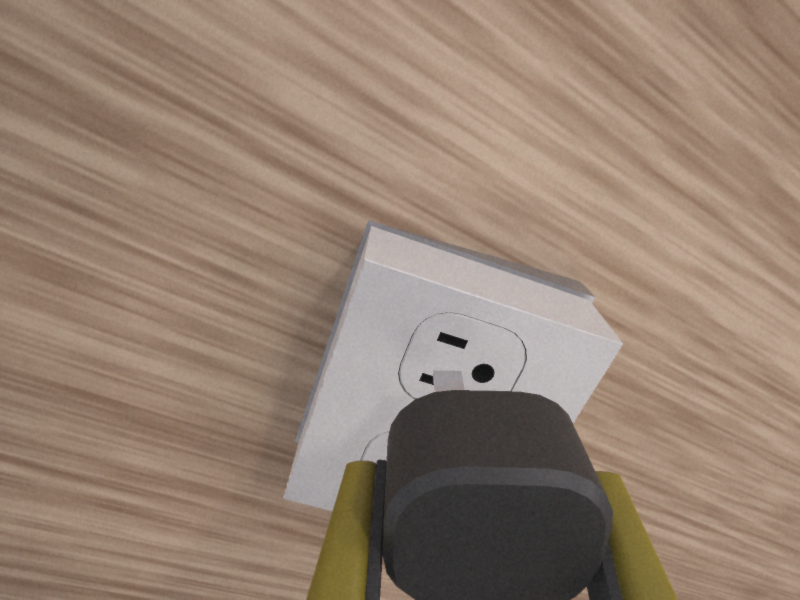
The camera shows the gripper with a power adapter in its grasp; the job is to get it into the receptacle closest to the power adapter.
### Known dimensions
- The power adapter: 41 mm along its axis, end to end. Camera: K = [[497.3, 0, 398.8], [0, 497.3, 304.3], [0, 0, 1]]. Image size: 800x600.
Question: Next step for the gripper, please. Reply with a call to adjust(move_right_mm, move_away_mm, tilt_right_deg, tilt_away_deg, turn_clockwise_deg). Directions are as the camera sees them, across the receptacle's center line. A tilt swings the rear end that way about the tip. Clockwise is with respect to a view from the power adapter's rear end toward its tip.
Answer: adjust(0.0, 0.0, 0, 0, 18)
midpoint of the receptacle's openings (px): (461, 366)
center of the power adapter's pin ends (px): (467, 396)
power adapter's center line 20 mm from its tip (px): (478, 456)
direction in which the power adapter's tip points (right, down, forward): [0.01, -0.43, 0.90]
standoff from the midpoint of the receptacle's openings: 12.4 mm
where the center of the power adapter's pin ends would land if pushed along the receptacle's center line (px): (461, 366)
